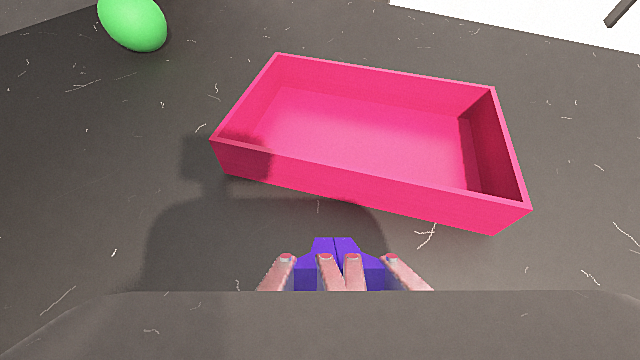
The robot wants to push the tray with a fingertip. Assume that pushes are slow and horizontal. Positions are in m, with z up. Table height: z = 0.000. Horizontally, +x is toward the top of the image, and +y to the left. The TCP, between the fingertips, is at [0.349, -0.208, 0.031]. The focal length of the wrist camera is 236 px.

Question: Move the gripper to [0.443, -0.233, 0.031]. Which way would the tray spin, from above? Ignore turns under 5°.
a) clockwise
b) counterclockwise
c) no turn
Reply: c

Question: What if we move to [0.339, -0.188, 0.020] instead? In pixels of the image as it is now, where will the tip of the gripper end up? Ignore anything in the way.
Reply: [293, 281]

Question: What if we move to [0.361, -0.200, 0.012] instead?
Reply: [315, 246]
